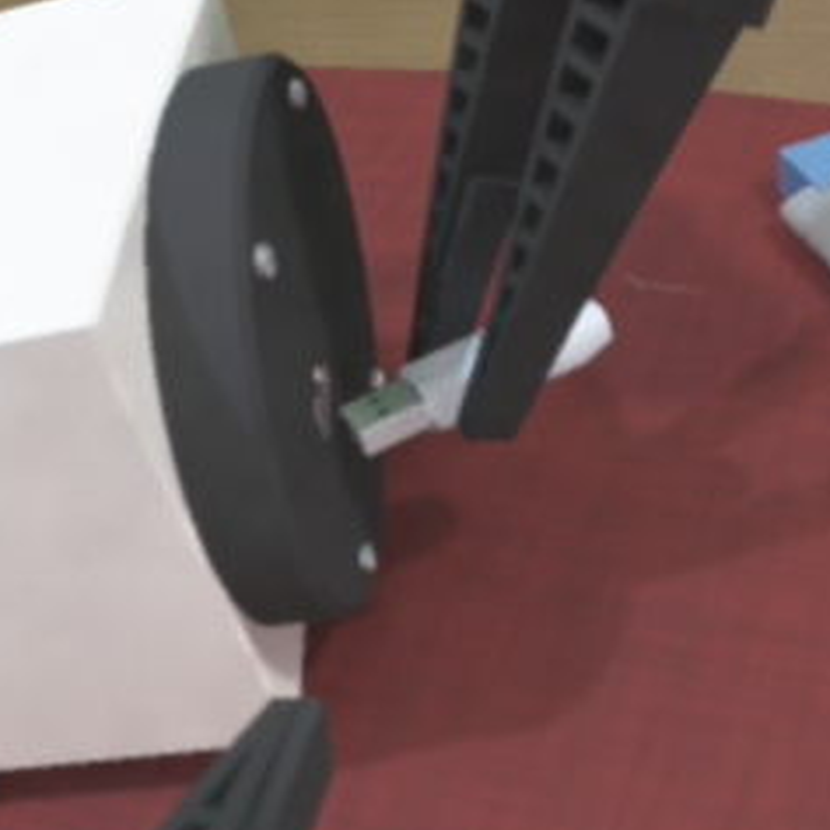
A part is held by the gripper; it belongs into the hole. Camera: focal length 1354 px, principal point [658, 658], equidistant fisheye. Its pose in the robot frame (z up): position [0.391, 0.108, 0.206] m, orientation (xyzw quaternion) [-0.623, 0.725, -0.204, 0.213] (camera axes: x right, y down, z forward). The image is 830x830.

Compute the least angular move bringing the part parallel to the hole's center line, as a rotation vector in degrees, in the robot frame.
[1, 0, -26]
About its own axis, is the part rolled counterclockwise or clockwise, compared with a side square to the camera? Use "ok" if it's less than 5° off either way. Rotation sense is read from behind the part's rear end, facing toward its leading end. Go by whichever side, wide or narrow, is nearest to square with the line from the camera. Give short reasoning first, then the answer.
Across its leading end, its midline runs from [347, 421] to [356, 443]
Square to the camera, that would run from [346, 420] to [358, 444]
So it's rolled about 27° counterclockwise
Answer: counterclockwise
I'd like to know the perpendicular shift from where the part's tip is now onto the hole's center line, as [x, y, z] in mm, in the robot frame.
[0.1, 0.0, 8.6]
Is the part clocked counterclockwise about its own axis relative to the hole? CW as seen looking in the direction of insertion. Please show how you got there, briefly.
Across its leading end, its midline runs from [347, 421] to [356, 443]
Matched to the hole, that would run from [349, 423] to [355, 441]
So it's rolled about 17° clockwise
Answer: no
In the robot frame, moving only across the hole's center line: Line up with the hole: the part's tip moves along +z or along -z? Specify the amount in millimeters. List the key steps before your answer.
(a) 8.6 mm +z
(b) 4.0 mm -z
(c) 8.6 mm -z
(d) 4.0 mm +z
Move toward the bottom of the picture ≈ -6.3 mm, along [-0.69, 0.03, -0.72]
Move to the far side ≈ -5.9 mm, along [0.72, -0.03, -0.69]
z: -6.3 × -0.72 + -5.9 × -0.69 = 8.6 mm
Answer: a
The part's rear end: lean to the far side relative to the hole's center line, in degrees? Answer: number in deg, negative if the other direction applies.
19
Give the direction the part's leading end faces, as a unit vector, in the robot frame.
[-0.40, 0.92, -0.01]
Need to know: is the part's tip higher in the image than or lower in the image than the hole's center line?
lower
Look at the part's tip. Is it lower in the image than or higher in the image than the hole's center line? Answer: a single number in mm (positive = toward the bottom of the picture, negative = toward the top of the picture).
6.3
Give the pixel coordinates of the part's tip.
[352, 432]
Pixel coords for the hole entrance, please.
[323, 398]
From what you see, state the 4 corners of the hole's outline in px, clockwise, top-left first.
[323, 361], [329, 382], [324, 435], [317, 414]
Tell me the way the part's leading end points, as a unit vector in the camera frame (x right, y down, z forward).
[-0.85, 0.46, -0.25]
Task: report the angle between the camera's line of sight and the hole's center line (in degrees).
78
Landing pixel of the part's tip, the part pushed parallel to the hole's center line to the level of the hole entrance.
[336, 434]
